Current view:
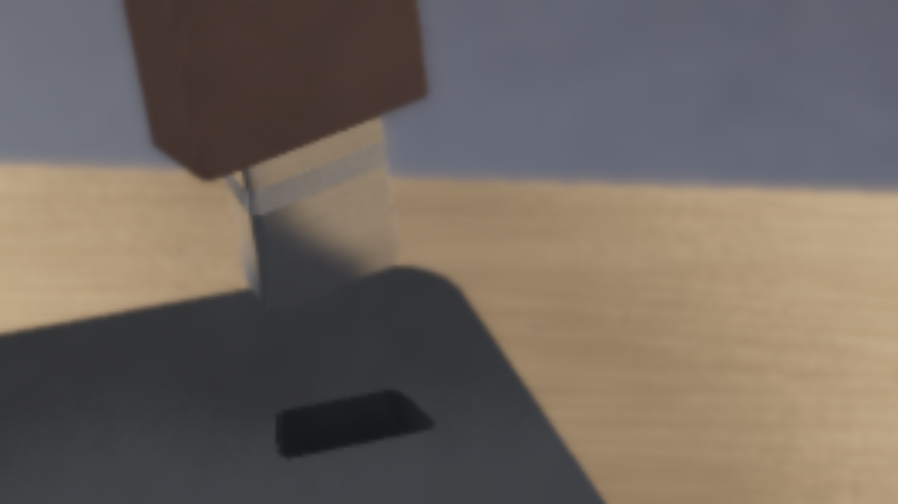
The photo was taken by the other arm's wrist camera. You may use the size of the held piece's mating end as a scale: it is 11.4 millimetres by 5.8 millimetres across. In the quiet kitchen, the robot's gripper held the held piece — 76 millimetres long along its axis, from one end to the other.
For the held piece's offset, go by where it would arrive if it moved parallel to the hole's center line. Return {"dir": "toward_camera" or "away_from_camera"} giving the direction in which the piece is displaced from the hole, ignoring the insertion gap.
{"dir": "away_from_camera"}
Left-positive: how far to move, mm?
-1 mm
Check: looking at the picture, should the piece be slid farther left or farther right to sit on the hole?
Farther right
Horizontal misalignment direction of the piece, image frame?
left
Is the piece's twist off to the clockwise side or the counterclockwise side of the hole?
counterclockwise
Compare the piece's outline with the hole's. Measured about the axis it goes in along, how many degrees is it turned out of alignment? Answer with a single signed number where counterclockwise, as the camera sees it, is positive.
+16.4 degrees
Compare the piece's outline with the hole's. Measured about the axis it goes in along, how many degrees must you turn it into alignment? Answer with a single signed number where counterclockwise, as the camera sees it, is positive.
-16.4 degrees
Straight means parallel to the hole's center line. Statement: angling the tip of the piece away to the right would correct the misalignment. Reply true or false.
false
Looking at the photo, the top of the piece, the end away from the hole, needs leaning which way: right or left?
right
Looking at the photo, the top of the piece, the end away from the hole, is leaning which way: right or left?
left
